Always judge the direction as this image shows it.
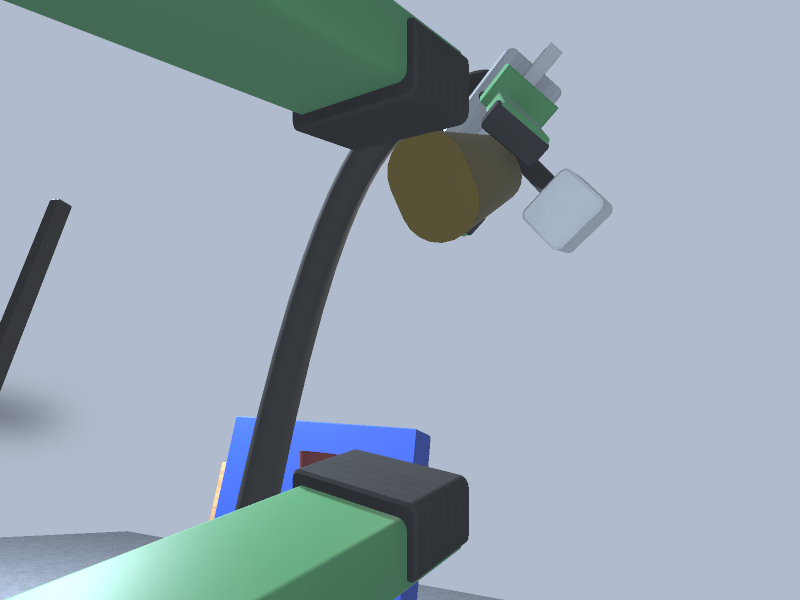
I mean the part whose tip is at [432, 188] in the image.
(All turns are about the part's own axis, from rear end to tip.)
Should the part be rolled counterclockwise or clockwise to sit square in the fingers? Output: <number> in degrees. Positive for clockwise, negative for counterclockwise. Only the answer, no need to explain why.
-25
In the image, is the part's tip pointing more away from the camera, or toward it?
Toward
